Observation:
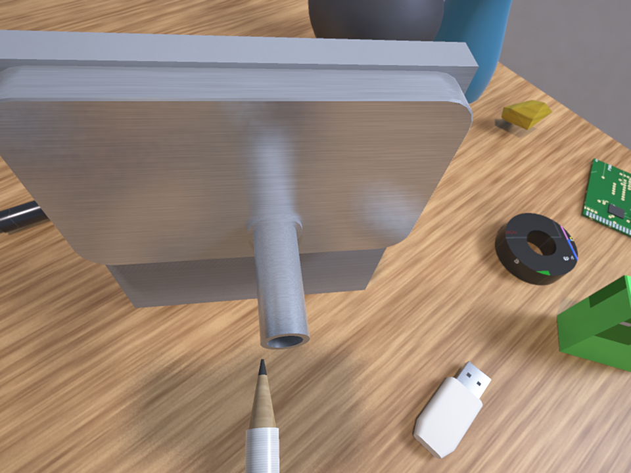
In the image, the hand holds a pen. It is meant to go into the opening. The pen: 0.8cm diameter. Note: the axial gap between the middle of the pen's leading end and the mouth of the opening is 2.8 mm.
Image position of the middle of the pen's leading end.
(262, 359)
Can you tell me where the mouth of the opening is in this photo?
(285, 341)
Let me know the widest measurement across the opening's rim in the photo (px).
36 px
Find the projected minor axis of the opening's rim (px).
11 px
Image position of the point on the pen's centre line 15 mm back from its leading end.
(262, 420)
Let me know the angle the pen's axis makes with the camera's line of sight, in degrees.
75.5°
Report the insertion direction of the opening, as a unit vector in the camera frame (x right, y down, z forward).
[-0.13, -0.84, 0.52]
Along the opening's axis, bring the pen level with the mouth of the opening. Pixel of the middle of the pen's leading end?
(261, 349)
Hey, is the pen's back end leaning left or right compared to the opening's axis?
Left
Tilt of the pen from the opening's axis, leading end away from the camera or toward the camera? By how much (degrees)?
Toward, 0.6°
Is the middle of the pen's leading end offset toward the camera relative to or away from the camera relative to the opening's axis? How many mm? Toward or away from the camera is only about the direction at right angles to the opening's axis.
Away, 4.0 mm
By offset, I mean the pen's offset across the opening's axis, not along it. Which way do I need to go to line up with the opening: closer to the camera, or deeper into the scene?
Closer to the camera.
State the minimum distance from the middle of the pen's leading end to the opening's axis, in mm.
7.5 mm
